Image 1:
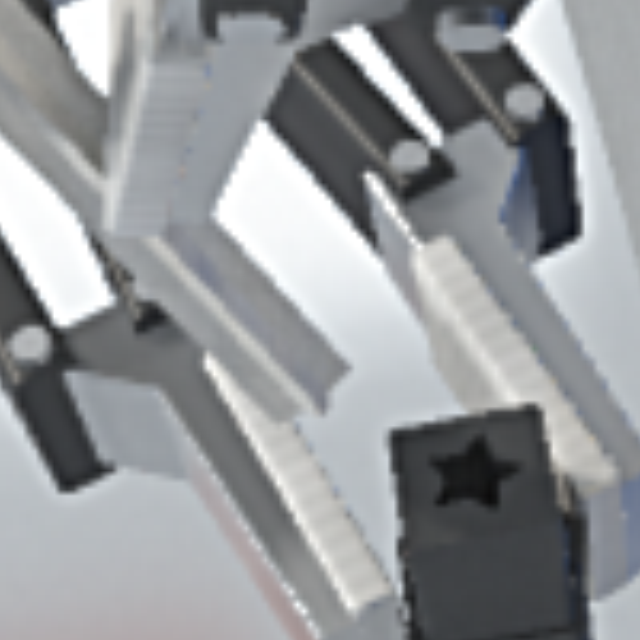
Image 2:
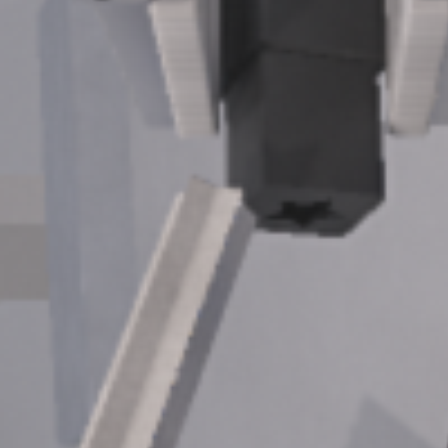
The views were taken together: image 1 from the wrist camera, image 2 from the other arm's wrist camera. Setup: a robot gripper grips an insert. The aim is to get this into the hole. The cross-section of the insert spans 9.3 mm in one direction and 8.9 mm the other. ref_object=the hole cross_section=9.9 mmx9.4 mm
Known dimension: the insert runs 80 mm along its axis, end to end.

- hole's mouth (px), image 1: (473, 474)
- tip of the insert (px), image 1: (310, 389)
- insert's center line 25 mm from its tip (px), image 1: (173, 241)
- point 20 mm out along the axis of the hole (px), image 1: (447, 337)
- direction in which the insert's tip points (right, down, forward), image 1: [0.61, 0.56, 0.56]
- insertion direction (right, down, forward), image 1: [0.30, 0.66, 0.69]
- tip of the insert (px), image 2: (218, 197)
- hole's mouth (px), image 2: (305, 212)
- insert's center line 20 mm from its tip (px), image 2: (157, 359)
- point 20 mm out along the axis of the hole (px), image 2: (311, 375)
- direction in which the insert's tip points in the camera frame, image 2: [0.30, -0.85, 0.43]
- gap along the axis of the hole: 3.6 mm
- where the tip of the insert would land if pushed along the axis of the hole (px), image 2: (217, 166)
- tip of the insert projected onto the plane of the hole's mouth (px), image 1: (317, 413)
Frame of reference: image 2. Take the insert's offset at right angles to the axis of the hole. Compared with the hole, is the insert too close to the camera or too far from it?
Too close
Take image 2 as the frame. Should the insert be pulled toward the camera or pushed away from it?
pushed
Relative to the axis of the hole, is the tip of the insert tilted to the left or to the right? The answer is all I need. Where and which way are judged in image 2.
right
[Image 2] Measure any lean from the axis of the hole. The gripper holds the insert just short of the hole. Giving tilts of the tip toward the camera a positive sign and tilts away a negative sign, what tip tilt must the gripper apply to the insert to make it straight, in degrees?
+7°
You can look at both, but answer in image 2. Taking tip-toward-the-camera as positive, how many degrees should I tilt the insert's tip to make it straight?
7 degrees
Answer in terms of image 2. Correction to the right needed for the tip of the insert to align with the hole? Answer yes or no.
yes
